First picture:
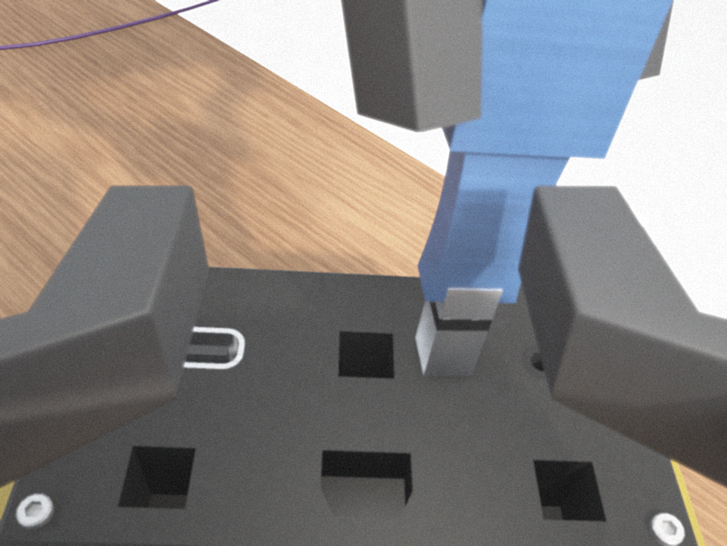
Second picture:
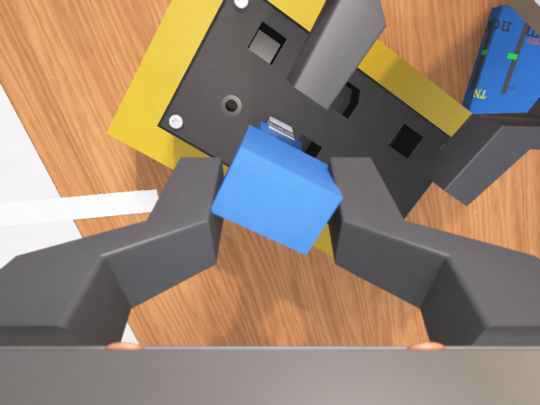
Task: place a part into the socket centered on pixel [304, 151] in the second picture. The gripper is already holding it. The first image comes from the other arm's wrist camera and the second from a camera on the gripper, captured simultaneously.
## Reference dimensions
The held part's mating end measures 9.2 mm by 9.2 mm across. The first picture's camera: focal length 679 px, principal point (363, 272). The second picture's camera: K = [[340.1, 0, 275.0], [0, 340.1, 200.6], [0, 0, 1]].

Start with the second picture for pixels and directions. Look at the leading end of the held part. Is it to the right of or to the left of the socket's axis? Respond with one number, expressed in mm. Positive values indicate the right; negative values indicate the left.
-12
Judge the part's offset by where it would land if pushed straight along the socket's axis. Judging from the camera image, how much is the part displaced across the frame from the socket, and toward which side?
12 mm toward the left
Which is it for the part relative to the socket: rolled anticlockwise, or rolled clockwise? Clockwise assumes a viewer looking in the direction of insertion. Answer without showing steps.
anticlockwise
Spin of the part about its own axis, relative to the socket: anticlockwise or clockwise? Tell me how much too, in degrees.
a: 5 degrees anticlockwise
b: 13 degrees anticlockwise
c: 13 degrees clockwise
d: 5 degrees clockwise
a
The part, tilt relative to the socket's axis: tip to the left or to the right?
right
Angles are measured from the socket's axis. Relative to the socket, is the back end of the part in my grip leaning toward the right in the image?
No
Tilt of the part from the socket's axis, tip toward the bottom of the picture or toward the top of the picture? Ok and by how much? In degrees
4 degrees up
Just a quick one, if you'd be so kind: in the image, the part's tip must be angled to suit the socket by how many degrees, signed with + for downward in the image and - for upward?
+4°
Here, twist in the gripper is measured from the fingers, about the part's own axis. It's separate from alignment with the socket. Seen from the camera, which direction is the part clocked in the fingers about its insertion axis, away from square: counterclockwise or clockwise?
clockwise
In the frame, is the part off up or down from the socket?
up
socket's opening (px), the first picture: (366, 354)
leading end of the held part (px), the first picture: (442, 357)
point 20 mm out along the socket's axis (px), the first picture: (375, 285)
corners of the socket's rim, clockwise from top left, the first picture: (339, 331), (393, 333), (394, 378), (338, 376)
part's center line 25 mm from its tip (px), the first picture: (473, 258)
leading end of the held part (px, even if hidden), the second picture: (275, 131)
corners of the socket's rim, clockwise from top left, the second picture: (301, 133), (322, 147), (307, 169), (286, 156)
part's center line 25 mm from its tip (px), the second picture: (275, 147)
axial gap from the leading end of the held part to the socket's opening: 1 mm
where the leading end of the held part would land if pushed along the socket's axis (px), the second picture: (275, 131)
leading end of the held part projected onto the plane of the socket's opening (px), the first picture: (442, 360)
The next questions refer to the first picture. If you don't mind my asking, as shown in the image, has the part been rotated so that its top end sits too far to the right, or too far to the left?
Its top end sits 2° too far to the right.
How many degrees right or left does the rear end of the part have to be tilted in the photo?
2° left.
